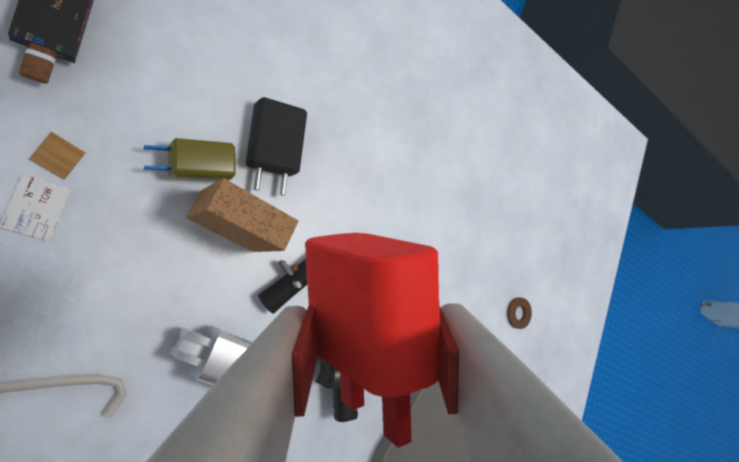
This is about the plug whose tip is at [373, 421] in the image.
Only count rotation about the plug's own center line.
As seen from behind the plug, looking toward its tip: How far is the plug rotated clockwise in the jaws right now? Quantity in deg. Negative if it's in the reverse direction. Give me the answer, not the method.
-31.1
